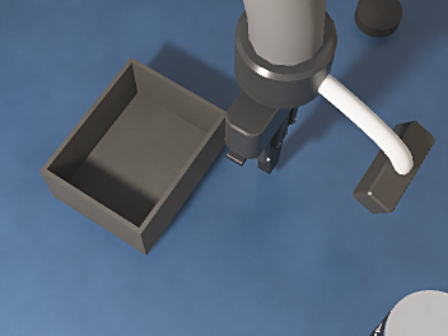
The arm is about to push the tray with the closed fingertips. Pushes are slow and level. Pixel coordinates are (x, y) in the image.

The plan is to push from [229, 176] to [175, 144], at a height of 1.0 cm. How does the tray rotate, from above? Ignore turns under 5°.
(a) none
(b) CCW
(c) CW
b

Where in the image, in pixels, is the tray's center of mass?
[139, 158]
